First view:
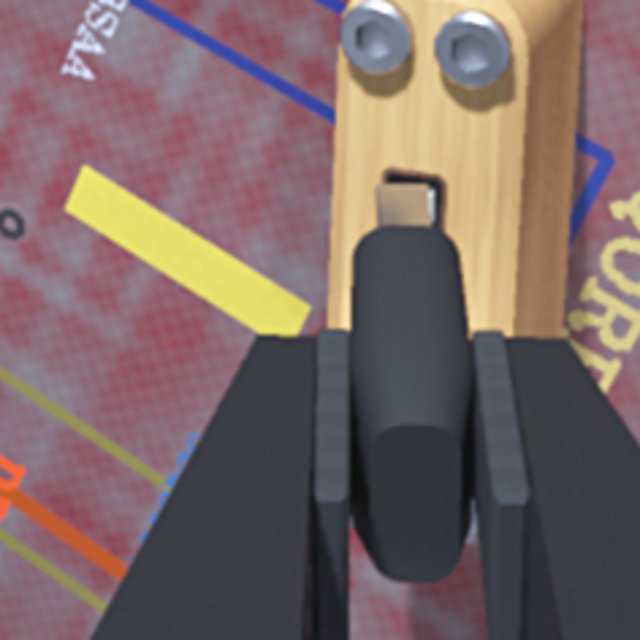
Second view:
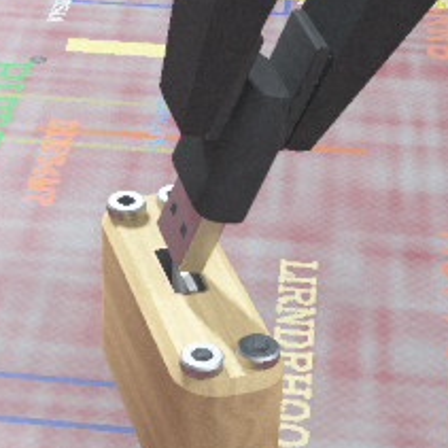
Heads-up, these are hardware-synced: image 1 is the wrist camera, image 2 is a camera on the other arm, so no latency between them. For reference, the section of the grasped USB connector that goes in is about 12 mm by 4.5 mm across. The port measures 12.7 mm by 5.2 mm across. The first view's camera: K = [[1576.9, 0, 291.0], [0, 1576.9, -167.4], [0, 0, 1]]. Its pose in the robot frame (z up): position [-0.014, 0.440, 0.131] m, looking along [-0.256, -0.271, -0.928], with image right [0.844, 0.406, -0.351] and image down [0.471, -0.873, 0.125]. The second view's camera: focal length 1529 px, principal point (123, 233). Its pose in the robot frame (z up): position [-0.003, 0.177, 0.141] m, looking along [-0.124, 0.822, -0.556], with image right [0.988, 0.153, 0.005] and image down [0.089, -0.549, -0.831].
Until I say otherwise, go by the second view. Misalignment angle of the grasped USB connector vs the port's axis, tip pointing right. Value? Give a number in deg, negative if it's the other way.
-19
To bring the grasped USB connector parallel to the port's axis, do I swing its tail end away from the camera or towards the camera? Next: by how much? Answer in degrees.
away, 1 degree
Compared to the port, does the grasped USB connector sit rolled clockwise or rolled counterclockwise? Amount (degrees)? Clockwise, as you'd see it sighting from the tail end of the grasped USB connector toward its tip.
counterclockwise, 2 degrees
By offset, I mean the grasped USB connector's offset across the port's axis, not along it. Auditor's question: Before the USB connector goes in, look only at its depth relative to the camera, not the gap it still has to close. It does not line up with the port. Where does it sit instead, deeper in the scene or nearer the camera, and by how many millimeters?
Deeper in the scene, 1 mm
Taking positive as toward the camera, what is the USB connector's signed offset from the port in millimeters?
-1 mm
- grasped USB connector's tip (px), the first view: (401, 245)
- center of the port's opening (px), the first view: (411, 243)
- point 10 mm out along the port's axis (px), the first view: (377, 288)
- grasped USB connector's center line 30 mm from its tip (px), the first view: (413, 468)
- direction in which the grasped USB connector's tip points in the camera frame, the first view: [0.04, -0.26, 0.97]
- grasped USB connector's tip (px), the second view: (178, 248)
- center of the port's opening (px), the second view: (179, 269)
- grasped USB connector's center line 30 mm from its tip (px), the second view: (251, 93)
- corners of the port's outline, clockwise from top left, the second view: (153, 250), (183, 245), (207, 290), (175, 295)
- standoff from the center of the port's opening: 3 mm
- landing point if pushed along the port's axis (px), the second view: (177, 265)
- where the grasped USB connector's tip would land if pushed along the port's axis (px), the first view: (412, 232)
